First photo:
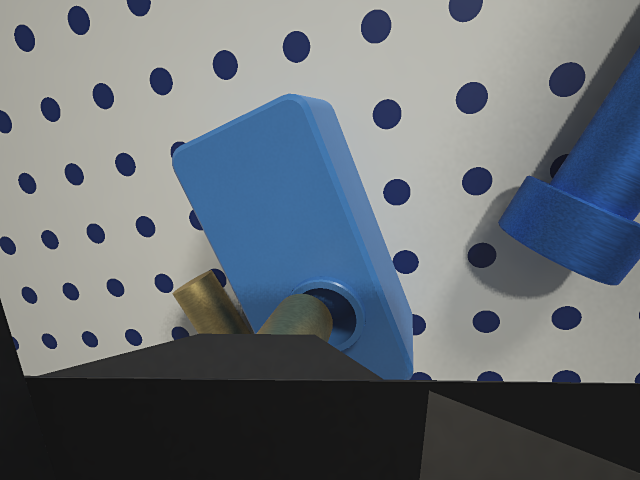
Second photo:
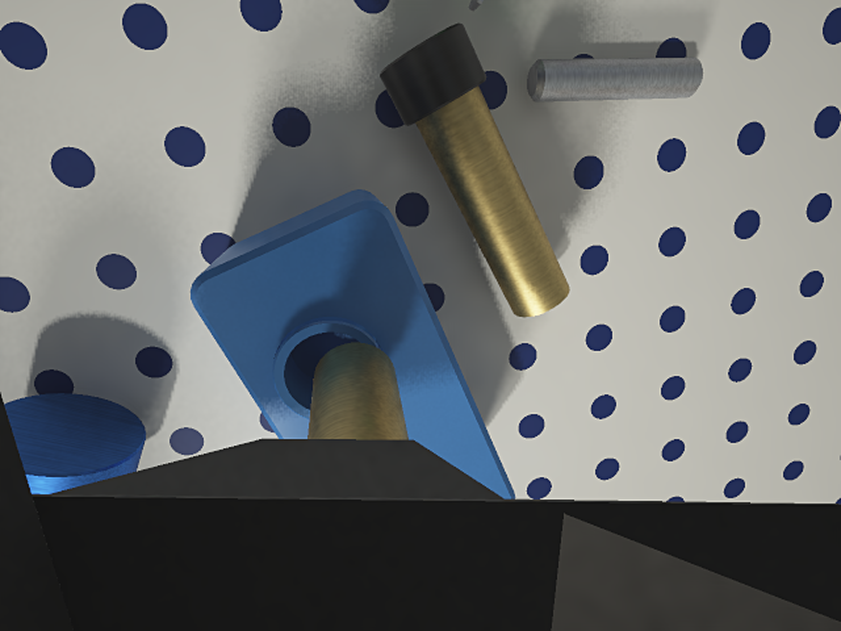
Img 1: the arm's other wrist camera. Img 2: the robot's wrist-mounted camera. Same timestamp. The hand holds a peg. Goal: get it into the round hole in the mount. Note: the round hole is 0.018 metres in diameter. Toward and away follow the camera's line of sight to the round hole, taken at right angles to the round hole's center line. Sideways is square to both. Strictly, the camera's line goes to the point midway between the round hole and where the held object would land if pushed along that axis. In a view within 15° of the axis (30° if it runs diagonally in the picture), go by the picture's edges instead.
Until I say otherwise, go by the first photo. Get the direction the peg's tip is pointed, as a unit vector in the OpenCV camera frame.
[0.19, -0.22, 0.96]
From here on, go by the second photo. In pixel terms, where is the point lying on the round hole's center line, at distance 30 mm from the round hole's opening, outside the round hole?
(329, 462)
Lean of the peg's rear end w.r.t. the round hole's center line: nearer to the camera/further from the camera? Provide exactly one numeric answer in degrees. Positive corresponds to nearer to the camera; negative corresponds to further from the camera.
-5
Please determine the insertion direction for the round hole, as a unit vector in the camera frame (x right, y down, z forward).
[-0.18, -0.31, 0.93]
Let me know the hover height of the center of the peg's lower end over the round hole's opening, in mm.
3
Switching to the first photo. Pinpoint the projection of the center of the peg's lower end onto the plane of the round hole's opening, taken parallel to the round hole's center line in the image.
(306, 316)
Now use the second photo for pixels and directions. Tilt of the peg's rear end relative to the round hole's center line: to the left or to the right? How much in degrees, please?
1° left
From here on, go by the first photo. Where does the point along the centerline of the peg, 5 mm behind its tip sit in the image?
(298, 330)
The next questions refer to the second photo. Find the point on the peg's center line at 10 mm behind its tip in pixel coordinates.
(356, 407)
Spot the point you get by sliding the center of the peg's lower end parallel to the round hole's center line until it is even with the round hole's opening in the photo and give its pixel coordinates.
(354, 372)
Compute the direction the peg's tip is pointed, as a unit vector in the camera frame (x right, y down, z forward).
[-0.16, -0.39, 0.91]
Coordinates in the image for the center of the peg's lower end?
(355, 378)
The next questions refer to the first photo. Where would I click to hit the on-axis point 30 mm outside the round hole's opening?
(291, 395)
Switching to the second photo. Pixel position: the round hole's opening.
(330, 373)
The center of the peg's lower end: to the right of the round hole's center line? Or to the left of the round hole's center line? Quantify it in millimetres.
5 mm right
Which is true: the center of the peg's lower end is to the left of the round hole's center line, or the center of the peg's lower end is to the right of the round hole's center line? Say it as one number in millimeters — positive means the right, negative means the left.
5
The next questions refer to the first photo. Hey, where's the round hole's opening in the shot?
(323, 318)
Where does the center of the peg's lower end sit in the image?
(303, 321)
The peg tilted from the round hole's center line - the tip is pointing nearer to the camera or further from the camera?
Further
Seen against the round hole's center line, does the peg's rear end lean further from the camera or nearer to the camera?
Nearer
